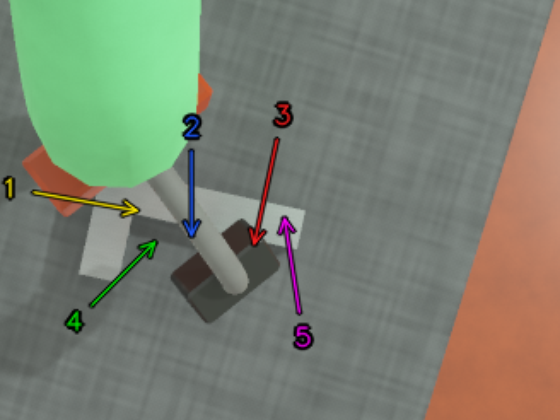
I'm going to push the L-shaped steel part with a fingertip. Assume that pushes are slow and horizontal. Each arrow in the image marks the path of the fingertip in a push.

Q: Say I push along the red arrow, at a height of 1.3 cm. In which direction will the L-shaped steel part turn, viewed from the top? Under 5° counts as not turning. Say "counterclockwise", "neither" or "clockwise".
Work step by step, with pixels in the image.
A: The push goes from (277, 139) to (254, 243).
In the image, it goes mostly down.
The center of mass is at (175, 217).
The push's line passes right of the center of mass.
Pushing down, right of the center of mass, turns it clockwise.
Answer: clockwise
